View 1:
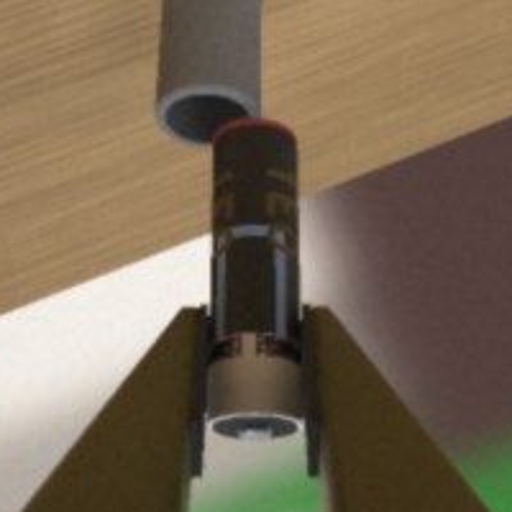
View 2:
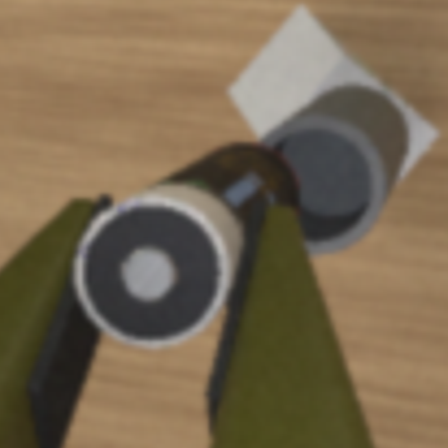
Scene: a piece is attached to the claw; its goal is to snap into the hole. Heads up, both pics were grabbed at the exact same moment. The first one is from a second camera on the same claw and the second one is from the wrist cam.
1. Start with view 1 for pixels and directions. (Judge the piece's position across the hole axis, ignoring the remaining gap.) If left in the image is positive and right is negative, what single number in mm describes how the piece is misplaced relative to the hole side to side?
-8.2 mm

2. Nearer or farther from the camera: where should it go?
farther
